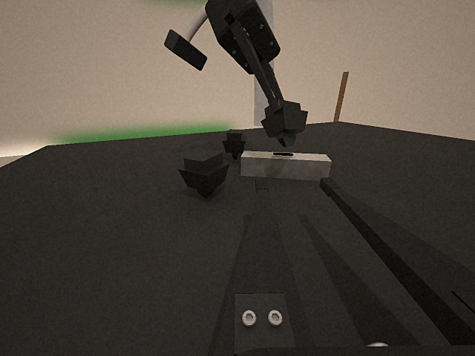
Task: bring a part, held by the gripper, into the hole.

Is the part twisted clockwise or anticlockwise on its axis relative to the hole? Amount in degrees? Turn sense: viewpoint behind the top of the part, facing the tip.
42 deg anticlockwise
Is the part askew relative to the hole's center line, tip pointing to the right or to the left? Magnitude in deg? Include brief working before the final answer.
Tip at (288, 147)
50 mm back along its center line: (282, 108)
If it were straight, that would be at (292, 104)
The difference has a component of 10.0 px to the left
At about 0.85 px/mm, that's 10.0 / 0.85 = 11.8 mm
Its top leans asin(11.8 / 50) = 14° that way, so its tip points to the right
=> 14 deg right
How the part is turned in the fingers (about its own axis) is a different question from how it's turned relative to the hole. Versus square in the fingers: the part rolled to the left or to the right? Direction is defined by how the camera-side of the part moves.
Left
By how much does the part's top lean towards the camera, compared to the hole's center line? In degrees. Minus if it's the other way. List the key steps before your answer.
If it were straight, the part would be seen about 75° from end-on
It's seen about 101° from end-on
Its top leans 101 - 75 = 26° further from the camera, so its tip points nearer to the camera
=> -26
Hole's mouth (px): (283, 154)
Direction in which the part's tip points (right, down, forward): [0.12, 0.99, -0.08]
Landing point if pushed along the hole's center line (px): (286, 162)
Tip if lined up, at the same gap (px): (284, 140)
